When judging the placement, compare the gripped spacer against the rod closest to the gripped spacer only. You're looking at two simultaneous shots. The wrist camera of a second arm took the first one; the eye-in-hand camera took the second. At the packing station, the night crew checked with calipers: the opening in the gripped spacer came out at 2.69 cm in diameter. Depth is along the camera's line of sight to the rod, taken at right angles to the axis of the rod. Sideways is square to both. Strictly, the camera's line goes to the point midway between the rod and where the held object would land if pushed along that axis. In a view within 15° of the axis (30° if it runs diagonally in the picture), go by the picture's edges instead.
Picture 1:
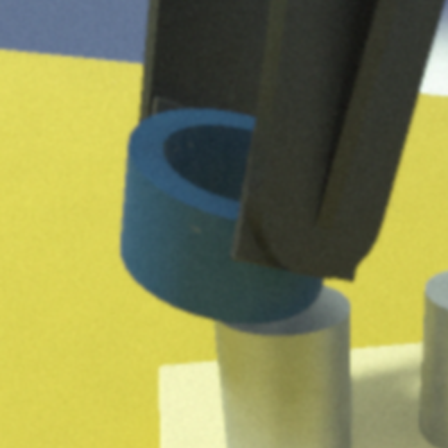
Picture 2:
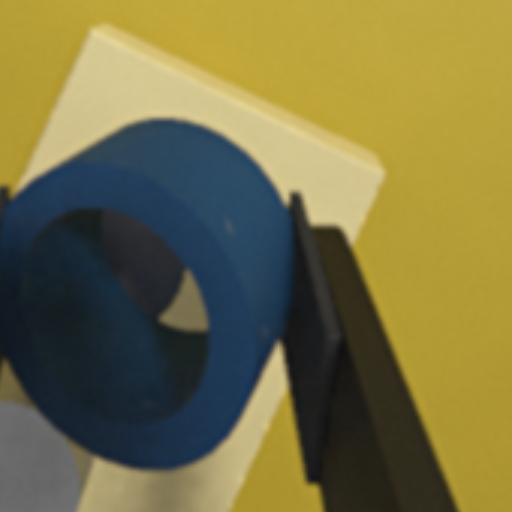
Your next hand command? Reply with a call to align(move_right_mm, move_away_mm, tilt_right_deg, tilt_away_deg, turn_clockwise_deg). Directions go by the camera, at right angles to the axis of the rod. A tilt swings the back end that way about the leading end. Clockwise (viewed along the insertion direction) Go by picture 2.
align(-9.0, 9.3, 14, -12, 0)
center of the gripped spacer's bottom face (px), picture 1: [224, 261]
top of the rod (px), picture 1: [282, 306]
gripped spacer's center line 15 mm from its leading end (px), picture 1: [237, 191]
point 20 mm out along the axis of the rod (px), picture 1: [276, 200]
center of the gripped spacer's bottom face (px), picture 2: [177, 241]
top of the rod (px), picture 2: [108, 254]
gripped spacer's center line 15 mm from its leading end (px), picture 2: [130, 292]
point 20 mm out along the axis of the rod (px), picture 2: [74, 315]
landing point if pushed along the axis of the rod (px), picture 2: [182, 226]
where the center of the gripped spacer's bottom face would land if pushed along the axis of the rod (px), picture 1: [227, 291]
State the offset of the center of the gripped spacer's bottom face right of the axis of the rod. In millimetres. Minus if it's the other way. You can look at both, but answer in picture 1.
-10
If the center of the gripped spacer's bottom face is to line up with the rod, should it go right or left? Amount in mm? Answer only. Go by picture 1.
10 mm right
